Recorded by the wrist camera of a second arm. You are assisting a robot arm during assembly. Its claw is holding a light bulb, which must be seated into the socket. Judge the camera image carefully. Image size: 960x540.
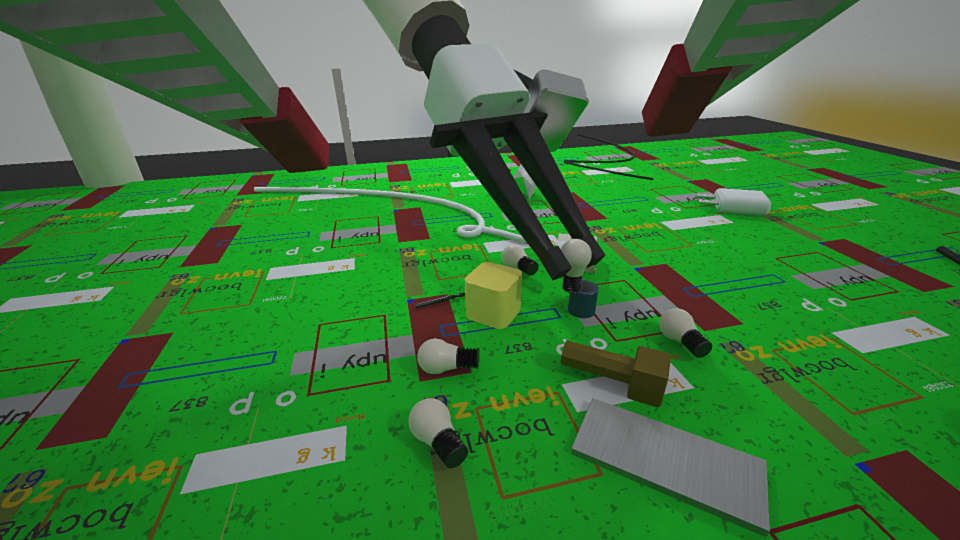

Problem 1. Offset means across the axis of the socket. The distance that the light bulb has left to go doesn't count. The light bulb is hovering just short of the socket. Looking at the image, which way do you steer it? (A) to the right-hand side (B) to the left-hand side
A
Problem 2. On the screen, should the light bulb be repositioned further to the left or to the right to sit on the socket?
It should be repositioned further to the right.
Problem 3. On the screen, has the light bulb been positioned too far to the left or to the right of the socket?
It has been positioned too far to the left.
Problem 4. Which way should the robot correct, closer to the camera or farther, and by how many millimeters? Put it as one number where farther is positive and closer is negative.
+8.0 mm
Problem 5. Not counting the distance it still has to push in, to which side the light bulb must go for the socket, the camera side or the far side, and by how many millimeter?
To the far side, 8.0 mm.
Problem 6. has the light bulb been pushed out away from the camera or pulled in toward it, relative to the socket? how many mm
pulled in toward the camera, 8.0 mm
